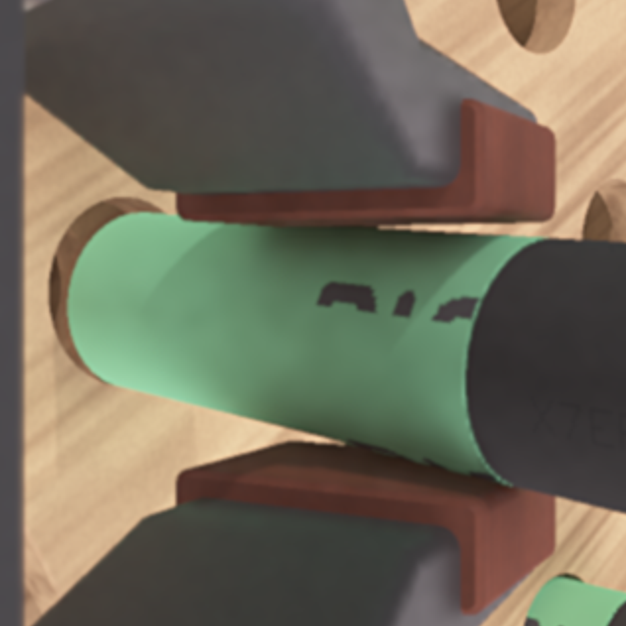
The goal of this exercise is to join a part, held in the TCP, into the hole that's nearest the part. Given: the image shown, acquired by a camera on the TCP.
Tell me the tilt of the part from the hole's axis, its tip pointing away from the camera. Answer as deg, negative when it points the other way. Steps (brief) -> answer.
If it were straight, the part would be seen about 38° from end-on
It's seen about 38° from end-on
Its tail end leans 38 - 38 = 0°
Answer: 0

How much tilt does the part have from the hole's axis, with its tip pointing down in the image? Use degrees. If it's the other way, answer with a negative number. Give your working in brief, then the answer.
Tip at (138, 300)
50 mm back along its center line: (566, 366)
If it were straight, that would be at (570, 316)
The difference has a component of 50.7 px down in the image
At about 14.06 px/mm, that's 50.7 / 14.06 = 3.6 mm
Its tail end leans asin(3.6 / 50) = 4° that way, so its tip points up in the image
Answer: -4

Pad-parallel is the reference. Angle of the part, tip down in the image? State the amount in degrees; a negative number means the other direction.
-4

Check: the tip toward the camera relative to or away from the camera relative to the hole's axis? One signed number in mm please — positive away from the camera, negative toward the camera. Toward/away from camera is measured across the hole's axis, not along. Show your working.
Tip at (138, 300), hole at (126, 290)
Gap along the axis ≈ 2.5 mm
Pushed straight in, it lands at (123, 299)
Its miss has a component of 2.6 px toward the camera
Scale that way ≈ 7.5 px/mm
Offset = 2.6 / 7.5 = 0.3 mm
Answer: -0.3
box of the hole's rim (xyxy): [48, 197, 197, 385]
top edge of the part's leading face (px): (144, 212)
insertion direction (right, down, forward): [-0.60, 0.00, 0.80]
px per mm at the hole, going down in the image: 9.4
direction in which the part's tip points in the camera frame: [-0.60, -0.07, 0.80]
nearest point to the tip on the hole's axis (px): (141, 291)
